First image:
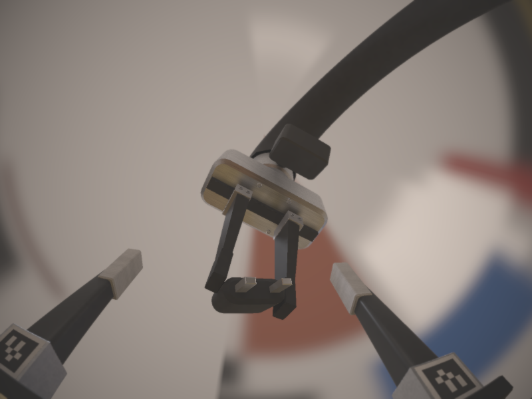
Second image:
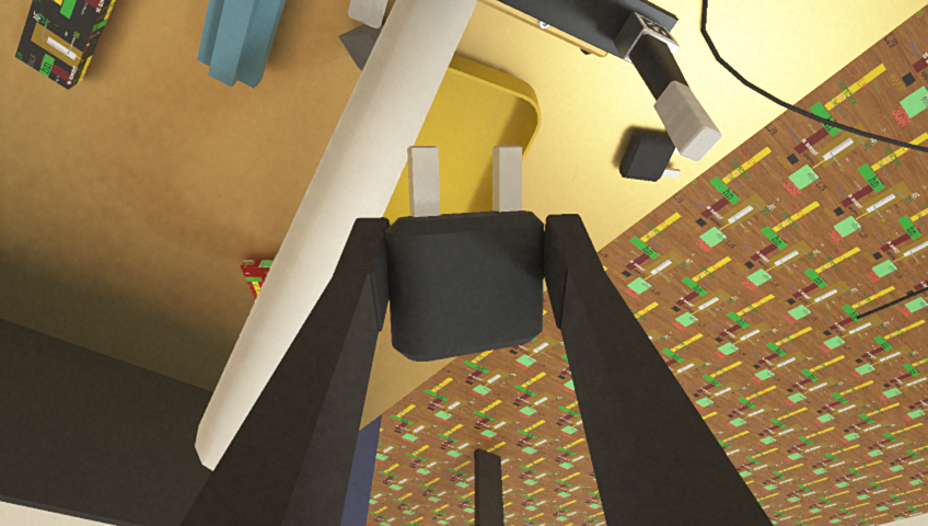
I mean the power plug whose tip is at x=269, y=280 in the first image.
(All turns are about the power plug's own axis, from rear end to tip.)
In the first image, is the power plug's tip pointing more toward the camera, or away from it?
Toward

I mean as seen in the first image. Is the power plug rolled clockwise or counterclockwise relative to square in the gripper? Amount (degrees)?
Counterclockwise, 22°
